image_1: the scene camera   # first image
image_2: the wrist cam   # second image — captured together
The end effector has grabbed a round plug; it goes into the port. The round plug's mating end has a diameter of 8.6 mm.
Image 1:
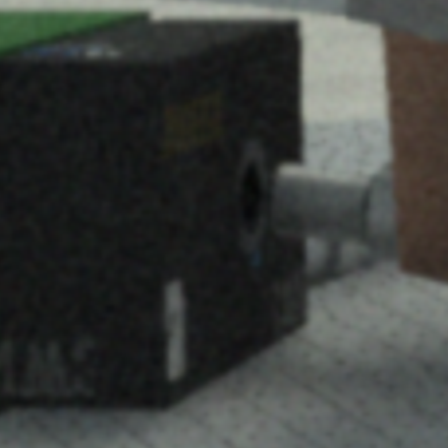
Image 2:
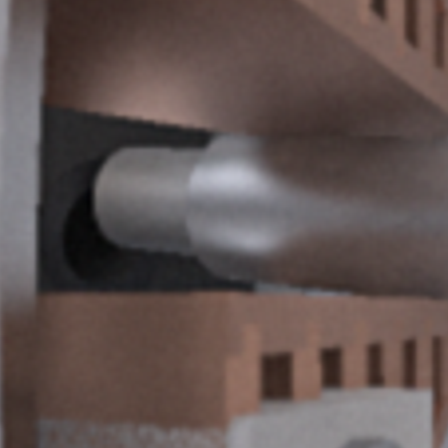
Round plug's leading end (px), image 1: [272, 197]
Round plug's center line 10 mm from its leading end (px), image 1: [349, 207]
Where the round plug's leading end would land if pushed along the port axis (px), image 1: [260, 197]
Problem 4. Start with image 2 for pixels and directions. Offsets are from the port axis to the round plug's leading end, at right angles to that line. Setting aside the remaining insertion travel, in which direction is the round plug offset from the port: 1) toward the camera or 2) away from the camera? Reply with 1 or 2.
2
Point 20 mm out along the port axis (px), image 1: [410, 198]
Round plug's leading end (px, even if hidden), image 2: [121, 196]
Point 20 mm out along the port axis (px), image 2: [253, 245]
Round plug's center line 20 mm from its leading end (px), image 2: [294, 210]
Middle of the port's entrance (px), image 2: [103, 236]
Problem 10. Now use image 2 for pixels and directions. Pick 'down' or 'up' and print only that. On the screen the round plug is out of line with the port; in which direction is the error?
up
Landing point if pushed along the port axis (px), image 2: [111, 196]
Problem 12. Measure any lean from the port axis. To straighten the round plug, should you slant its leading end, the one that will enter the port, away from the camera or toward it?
away
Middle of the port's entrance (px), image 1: [251, 196]
